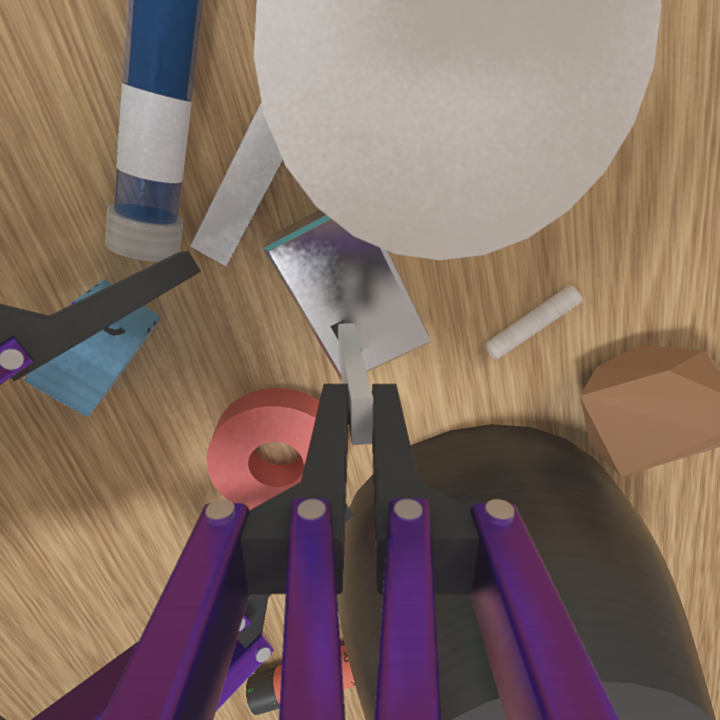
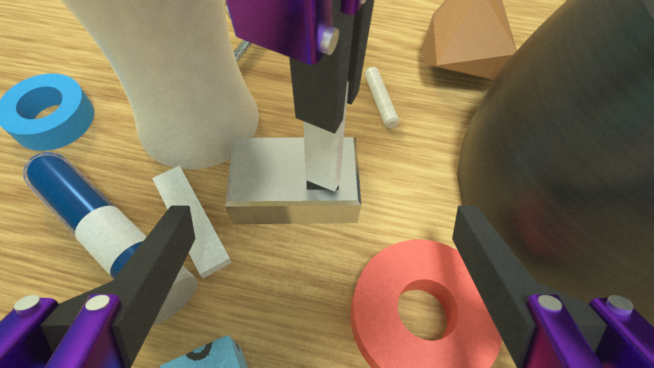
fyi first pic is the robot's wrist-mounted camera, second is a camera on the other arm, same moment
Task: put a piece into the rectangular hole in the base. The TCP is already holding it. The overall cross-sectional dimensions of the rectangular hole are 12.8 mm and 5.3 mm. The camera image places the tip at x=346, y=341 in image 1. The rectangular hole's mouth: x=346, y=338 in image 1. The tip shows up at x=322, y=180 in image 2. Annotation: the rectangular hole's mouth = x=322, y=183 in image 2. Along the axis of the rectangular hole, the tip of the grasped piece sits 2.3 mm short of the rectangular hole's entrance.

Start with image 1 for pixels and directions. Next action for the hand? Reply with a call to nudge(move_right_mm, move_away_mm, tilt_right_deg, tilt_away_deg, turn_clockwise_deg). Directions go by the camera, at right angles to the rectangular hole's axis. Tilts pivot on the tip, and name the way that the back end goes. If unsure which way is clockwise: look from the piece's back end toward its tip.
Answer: nudge(0.0, 0.0, -3, 2, -27)
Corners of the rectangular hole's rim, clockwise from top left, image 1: x=329, y=326, x=344, y=319, x=362, y=351, x=347, y=357
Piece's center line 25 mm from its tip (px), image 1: x=352, y=375
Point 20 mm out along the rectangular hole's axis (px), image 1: x=347, y=366
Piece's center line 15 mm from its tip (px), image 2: x=323, y=157
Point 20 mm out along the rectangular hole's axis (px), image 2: x=323, y=155
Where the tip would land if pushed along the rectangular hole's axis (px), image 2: x=322, y=183
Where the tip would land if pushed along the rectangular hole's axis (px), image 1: x=346, y=338
